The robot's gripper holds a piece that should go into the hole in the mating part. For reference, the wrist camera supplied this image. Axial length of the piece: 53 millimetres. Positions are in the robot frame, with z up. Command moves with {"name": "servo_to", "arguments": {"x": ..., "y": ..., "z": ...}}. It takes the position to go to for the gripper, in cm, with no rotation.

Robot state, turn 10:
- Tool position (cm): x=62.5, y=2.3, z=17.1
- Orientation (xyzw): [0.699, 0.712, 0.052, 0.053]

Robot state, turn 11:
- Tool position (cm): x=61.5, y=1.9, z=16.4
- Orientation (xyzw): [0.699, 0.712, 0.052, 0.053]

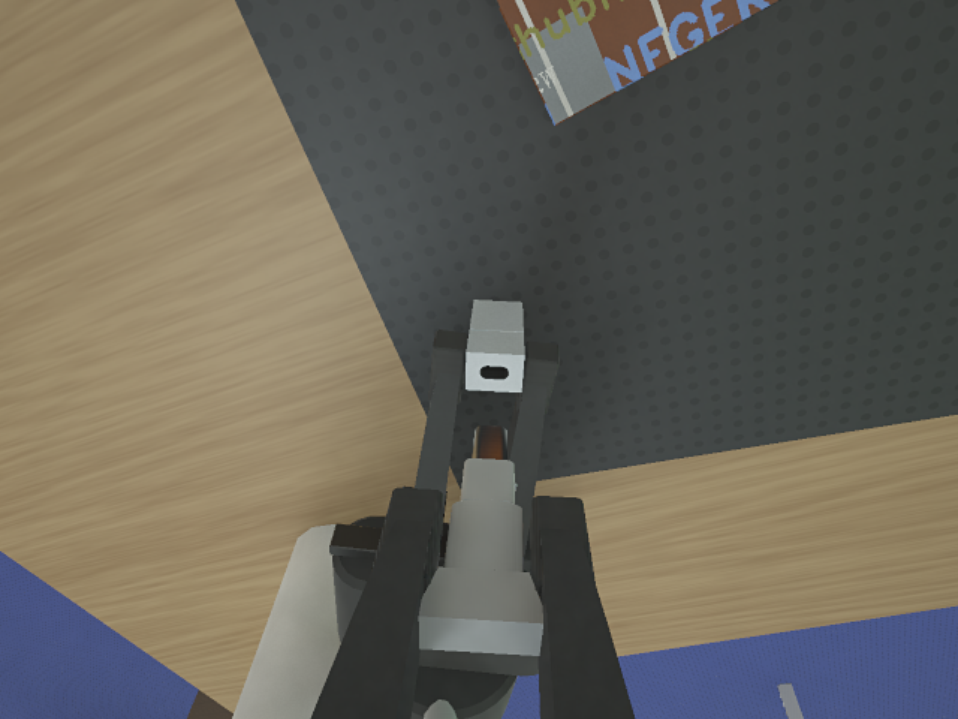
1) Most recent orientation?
[0.699, 0.712, 0.052, 0.053]
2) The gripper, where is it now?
x=61.5, y=1.9, z=16.4
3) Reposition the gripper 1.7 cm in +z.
{"name": "servo_to", "arguments": {"x": 61.5, "y": 1.9, "z": 18.1}}
